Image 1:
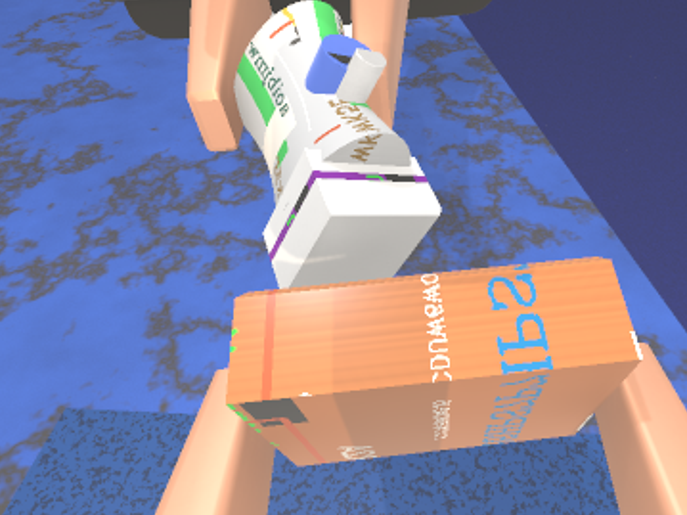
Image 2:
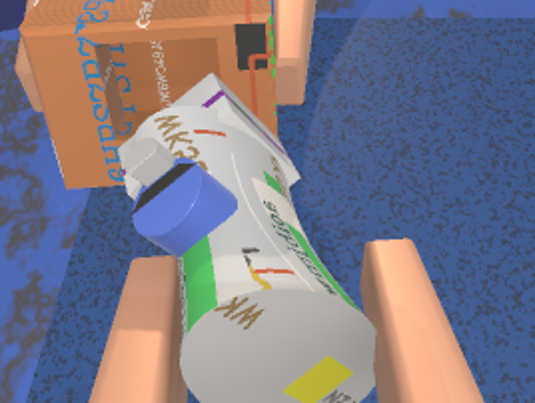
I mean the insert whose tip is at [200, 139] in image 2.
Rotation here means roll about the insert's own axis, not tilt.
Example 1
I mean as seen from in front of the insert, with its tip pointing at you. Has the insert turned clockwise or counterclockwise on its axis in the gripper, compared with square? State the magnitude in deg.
clockwise, 32°
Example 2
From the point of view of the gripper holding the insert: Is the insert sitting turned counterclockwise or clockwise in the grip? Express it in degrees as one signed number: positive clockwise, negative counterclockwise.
-32
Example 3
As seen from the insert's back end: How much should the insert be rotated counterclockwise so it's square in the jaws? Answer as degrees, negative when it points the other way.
-32
